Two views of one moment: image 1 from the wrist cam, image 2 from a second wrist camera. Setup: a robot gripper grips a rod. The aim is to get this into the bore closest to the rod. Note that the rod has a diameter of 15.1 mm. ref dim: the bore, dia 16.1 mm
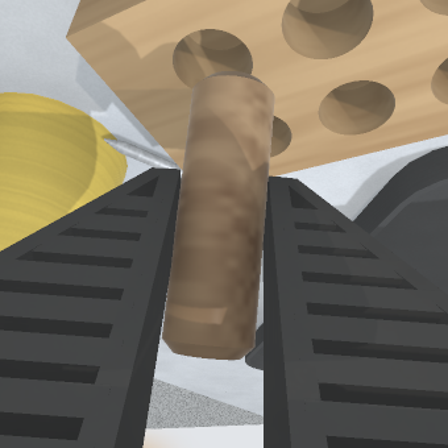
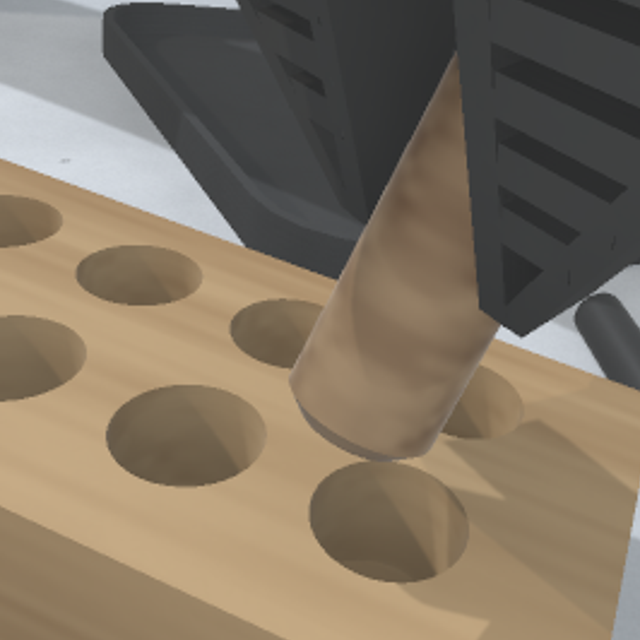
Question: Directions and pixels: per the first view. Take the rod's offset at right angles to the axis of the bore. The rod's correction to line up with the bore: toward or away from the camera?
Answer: Away
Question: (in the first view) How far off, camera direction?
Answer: 3.2 mm too close to the camera.
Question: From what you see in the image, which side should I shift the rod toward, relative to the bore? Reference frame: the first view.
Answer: The left
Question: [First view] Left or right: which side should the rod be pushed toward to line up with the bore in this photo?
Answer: left
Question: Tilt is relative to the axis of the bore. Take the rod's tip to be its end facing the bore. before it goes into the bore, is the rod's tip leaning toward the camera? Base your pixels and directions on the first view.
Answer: yes
